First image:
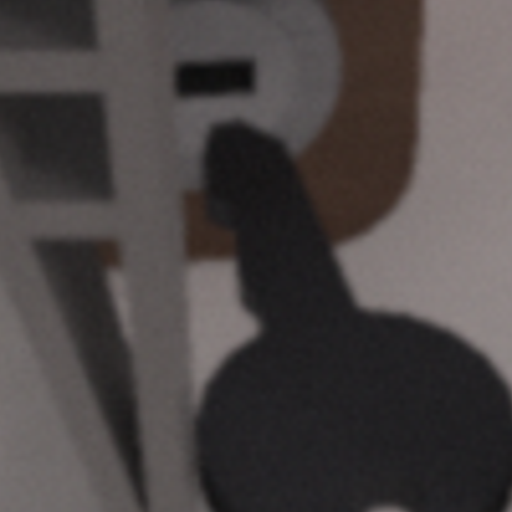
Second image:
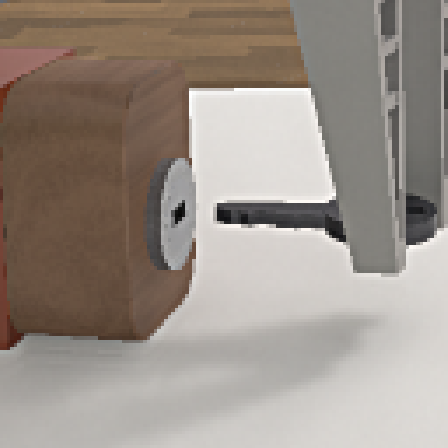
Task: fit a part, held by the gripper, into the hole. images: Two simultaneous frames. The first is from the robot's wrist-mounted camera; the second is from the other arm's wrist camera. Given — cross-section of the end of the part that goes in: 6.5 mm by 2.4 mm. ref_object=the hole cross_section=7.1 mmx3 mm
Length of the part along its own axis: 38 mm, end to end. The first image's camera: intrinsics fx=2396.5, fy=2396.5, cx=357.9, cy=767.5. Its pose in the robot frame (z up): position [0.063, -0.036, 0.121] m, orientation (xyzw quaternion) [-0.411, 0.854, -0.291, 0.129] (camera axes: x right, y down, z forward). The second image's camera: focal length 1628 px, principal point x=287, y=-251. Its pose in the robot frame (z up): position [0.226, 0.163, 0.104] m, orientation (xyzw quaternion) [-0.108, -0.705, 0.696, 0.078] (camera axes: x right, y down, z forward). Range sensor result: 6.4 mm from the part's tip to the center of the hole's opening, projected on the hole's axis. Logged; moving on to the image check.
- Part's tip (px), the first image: x=225, y=135
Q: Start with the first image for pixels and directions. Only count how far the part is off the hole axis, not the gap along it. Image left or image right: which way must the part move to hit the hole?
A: Image left
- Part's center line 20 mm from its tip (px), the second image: x=330, y=216
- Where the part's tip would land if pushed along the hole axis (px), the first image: x=215, y=75
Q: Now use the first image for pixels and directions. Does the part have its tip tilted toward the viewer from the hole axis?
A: Yes
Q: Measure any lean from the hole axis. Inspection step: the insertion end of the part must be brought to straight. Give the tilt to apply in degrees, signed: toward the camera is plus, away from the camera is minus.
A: -4°
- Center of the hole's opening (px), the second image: x=179, y=213
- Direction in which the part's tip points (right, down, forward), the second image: [-0.99, -0.01, 0.10]
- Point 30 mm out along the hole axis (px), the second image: x=346, y=221
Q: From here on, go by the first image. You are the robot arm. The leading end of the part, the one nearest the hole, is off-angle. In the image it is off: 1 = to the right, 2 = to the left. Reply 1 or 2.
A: 2
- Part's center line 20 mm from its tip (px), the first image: x=315, y=345
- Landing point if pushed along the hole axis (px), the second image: x=180, y=211
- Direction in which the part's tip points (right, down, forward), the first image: [-0.31, -0.79, 0.53]
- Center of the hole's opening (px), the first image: x=204, y=79
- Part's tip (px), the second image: x=215, y=212
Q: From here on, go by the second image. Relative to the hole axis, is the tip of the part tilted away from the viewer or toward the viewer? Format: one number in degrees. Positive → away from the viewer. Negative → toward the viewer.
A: -10
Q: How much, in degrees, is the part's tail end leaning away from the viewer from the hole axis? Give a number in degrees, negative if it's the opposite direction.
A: 10
